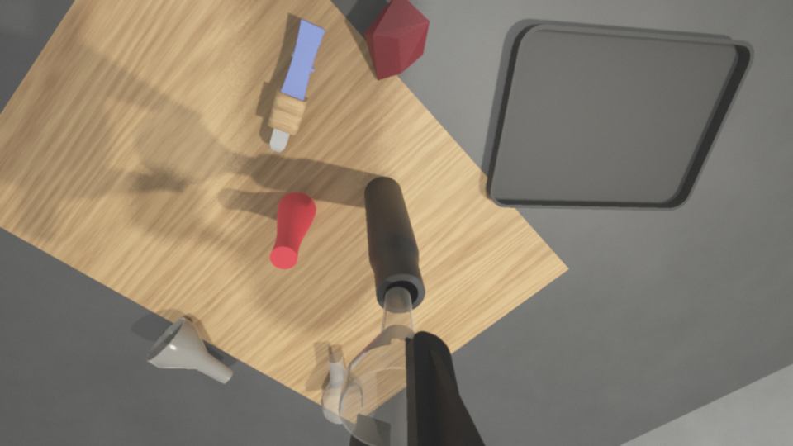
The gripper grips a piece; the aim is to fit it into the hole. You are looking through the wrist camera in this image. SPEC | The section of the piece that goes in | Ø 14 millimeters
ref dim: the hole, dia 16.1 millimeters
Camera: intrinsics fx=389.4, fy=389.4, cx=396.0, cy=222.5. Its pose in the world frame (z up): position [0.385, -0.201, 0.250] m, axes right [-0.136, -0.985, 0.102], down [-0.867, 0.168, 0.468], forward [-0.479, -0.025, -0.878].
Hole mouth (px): (400, 294)
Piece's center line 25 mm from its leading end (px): (397, 336)
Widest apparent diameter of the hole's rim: 35 px
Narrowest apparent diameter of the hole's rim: 28 px
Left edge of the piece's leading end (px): (385, 298)
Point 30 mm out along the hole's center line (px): (409, 343)
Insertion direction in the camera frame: [-0.10, -0.47, 0.88]
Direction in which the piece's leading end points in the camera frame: [0.00, -0.43, 0.90]
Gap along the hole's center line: 0.3 cm
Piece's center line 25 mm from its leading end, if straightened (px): (404, 338)
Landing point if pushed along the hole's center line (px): (397, 293)

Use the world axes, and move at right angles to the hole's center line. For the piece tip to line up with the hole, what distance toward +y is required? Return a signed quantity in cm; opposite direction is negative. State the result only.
-0.2

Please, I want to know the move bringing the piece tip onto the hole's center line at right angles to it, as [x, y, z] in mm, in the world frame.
[-1.1, -1.6, 0.0]

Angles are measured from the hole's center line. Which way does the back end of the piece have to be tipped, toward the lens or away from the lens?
Away from the lens

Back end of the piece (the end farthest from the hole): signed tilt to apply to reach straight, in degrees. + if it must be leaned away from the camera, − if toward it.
4°

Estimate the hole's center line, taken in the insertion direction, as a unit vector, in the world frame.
[0.00, 0.00, -1.00]

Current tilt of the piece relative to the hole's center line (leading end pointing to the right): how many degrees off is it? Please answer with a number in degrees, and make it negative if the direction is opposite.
+5

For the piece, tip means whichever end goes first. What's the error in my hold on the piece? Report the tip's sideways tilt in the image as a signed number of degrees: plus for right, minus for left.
5°

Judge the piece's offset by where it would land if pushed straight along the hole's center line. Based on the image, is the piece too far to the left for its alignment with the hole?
Yes

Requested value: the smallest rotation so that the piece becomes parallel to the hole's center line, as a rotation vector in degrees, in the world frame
[5, -4, 0]
